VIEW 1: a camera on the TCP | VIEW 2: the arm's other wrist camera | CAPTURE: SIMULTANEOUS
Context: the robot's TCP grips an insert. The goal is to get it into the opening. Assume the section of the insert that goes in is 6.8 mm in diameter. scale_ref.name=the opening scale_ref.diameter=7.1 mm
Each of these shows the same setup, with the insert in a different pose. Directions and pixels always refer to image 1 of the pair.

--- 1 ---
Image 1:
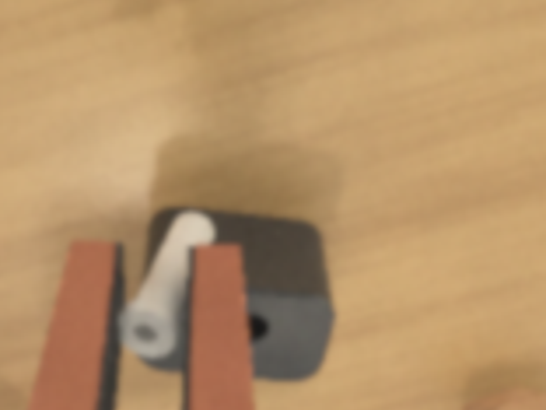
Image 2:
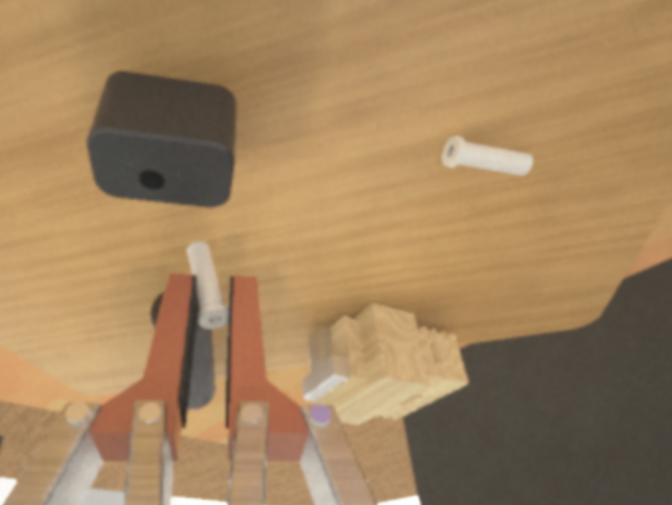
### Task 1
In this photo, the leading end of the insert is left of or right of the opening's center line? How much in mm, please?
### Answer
10 mm left
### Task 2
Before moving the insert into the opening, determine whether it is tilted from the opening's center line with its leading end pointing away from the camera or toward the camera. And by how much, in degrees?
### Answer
1° toward
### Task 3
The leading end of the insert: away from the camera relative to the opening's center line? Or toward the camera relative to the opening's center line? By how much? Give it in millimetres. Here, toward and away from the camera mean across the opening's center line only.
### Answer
25 mm toward
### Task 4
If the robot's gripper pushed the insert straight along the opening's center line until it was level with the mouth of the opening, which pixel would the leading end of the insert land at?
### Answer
(194, 218)
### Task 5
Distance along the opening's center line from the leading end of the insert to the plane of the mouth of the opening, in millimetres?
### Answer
3 mm

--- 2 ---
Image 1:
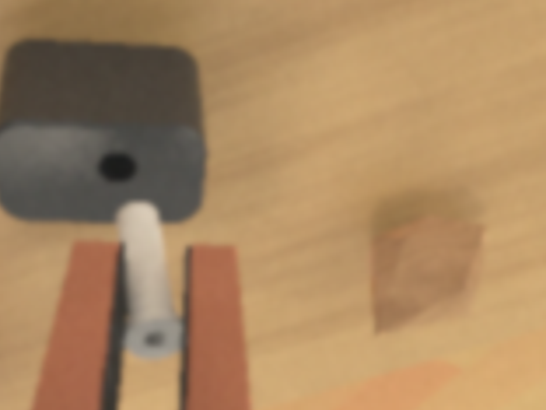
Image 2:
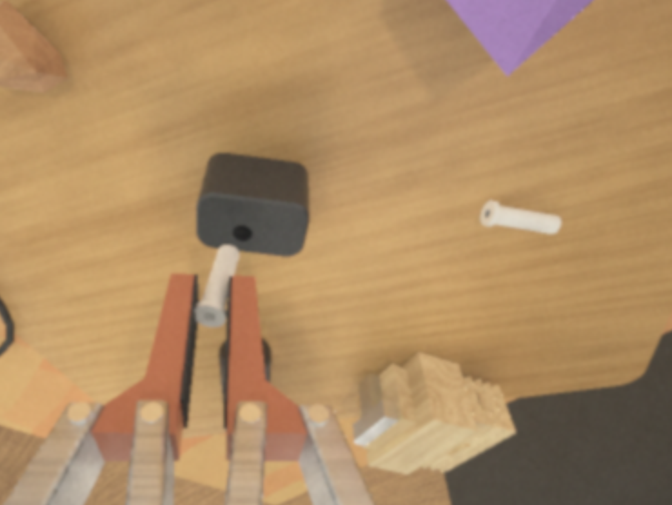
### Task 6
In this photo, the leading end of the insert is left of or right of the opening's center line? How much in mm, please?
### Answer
3 mm right
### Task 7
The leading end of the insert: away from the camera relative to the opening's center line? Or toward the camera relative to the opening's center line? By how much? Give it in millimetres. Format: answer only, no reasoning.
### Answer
1 mm away
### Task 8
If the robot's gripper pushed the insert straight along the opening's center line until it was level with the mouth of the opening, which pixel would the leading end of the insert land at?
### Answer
(136, 172)
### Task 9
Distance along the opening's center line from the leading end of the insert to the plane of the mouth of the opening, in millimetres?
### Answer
12 mm

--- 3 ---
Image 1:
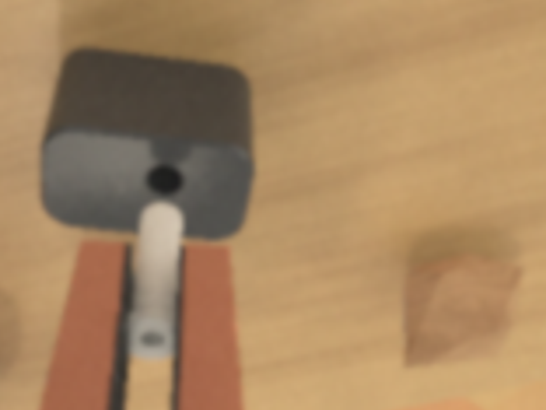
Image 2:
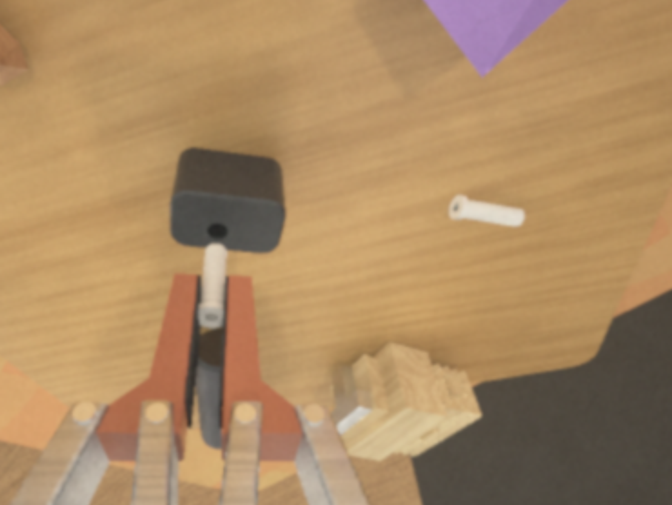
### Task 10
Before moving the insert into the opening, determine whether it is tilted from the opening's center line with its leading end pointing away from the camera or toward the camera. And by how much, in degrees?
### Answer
0°
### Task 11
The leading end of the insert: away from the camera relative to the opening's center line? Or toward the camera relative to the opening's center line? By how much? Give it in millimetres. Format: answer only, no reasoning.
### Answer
0 mm
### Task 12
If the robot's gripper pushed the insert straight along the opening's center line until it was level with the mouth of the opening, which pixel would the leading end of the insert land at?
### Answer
(164, 180)
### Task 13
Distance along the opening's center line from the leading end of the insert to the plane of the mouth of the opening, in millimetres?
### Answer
10 mm

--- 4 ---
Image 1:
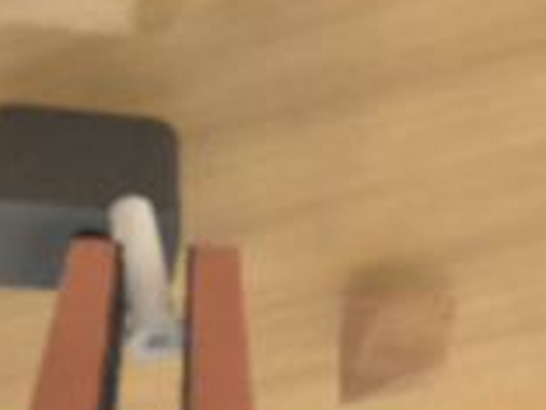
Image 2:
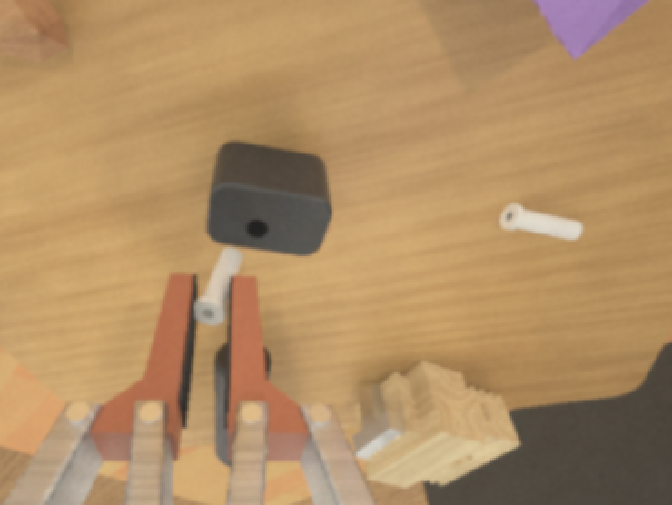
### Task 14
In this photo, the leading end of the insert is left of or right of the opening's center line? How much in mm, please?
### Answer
7 mm right
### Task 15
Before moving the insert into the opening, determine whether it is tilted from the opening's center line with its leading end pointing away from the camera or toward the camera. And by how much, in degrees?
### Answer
2° toward
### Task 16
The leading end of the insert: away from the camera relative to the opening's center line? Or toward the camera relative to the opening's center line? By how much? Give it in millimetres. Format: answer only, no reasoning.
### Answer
10 mm toward
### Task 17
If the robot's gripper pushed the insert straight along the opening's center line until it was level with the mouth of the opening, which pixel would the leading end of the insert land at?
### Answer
(131, 202)
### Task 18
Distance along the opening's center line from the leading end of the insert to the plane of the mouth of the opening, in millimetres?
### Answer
3 mm
